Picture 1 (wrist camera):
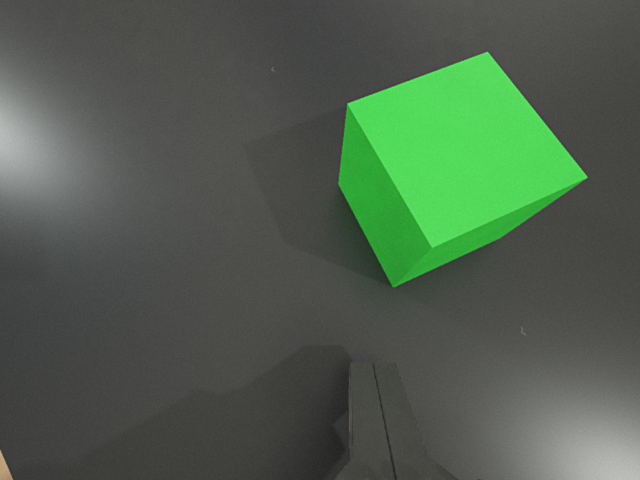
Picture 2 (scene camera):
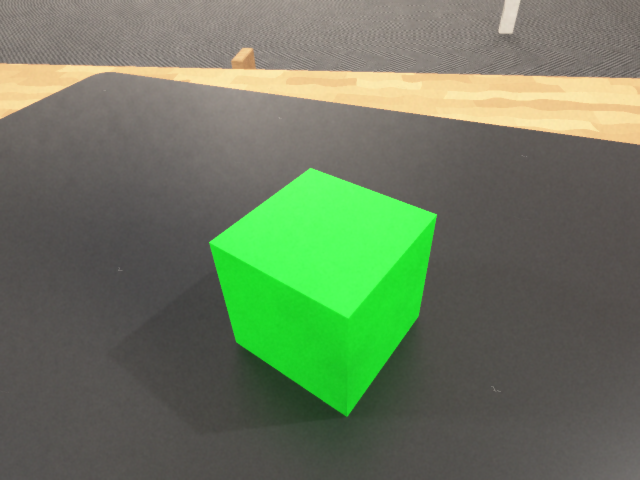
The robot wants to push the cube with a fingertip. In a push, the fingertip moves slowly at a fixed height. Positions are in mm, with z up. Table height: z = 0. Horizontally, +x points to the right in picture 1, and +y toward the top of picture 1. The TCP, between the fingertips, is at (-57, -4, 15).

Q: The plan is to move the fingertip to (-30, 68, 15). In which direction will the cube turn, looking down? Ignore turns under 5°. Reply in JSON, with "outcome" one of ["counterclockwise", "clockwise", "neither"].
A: {"outcome": "neither"}
